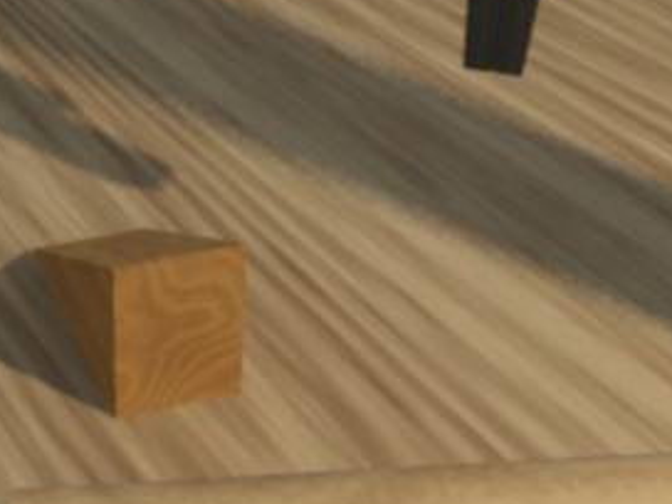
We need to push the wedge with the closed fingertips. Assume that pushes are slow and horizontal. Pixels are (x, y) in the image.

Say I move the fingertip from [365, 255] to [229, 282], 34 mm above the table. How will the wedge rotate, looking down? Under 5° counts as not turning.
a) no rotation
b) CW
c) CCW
b
